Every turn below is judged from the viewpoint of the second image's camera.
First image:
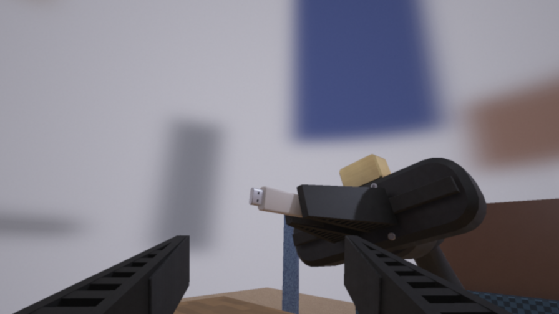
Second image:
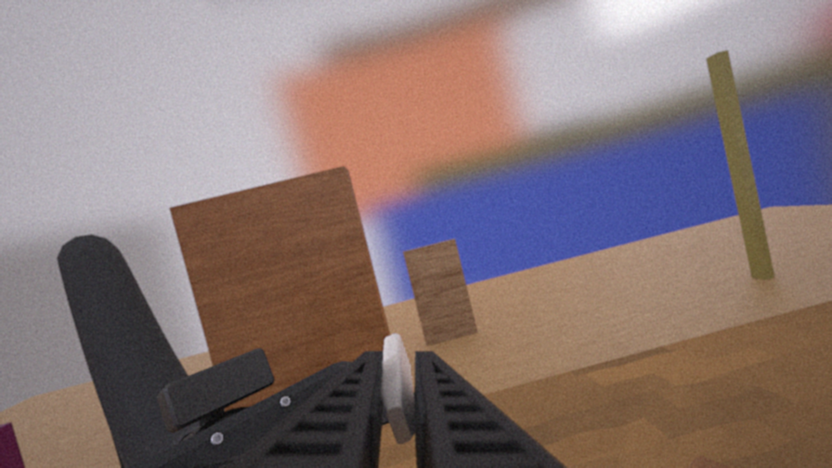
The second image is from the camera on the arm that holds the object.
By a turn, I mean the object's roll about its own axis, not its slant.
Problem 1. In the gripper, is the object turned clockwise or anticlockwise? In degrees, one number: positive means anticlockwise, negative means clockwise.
19.3
